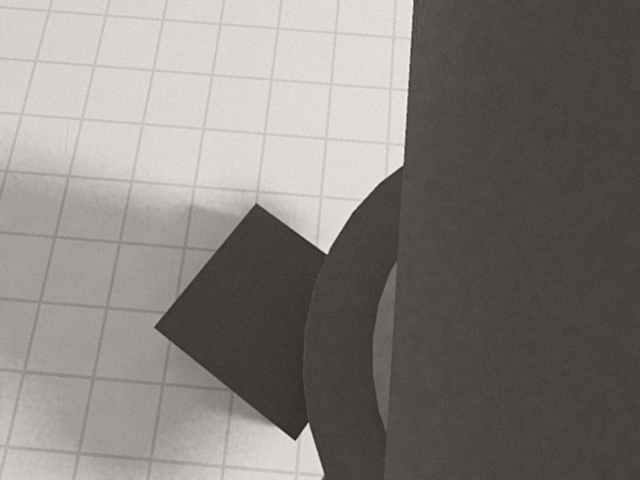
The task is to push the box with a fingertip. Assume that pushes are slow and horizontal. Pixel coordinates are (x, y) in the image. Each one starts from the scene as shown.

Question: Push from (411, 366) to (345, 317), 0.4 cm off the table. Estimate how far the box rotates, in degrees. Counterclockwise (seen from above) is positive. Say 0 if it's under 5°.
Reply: 6

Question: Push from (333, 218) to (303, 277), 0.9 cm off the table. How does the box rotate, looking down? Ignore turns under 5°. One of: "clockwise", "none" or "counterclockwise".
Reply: none

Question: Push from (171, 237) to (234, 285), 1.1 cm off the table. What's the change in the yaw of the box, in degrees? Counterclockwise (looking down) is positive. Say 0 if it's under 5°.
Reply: 0

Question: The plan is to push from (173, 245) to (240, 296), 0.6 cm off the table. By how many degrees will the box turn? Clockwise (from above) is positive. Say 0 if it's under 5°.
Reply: 0

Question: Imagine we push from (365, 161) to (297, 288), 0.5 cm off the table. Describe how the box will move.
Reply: It slides along with almost no turn.

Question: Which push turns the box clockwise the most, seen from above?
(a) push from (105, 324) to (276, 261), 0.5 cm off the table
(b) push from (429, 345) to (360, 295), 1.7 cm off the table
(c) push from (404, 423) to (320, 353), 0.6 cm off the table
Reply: (a)

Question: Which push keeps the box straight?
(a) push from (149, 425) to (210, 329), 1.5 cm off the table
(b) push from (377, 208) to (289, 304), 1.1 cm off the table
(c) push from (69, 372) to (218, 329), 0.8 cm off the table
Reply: (b)

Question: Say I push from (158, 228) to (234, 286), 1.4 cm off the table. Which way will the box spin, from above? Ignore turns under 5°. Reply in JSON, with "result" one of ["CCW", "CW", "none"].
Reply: {"result": "none"}
